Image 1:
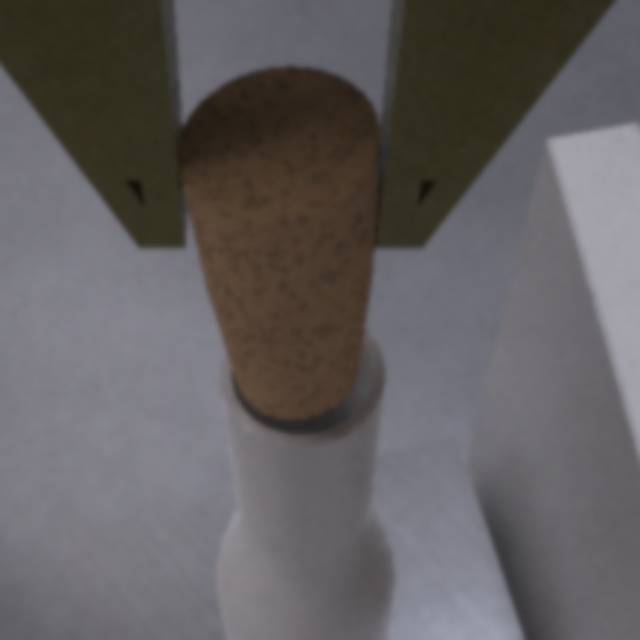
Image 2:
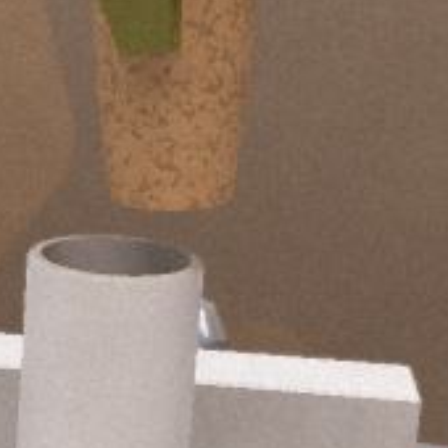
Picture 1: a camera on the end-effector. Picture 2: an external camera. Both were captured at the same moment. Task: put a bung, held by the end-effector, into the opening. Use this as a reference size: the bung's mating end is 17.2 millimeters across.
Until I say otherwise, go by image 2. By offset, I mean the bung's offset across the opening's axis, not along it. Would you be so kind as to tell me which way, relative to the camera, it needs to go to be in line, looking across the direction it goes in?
Away from the camera

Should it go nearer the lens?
No
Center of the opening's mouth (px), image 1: (302, 372)
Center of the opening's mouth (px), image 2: (116, 256)
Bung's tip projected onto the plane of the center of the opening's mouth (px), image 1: (298, 414)

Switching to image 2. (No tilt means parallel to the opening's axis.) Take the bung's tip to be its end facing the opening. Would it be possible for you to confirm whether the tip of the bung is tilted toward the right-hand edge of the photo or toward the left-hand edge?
It is tilted toward the right-hand edge.

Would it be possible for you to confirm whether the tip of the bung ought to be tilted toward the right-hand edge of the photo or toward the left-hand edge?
It ought to be tilted toward the left-hand edge.

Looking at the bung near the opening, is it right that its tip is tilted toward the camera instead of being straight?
No
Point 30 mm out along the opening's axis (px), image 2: (133, 1)
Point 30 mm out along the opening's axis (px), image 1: (297, 149)
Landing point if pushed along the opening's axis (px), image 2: (165, 263)
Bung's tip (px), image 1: (297, 367)
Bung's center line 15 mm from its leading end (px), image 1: (287, 255)
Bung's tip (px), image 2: (170, 194)

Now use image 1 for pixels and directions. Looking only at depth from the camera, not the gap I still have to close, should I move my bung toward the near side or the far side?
Toward the far side.

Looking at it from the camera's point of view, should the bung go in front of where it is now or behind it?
behind
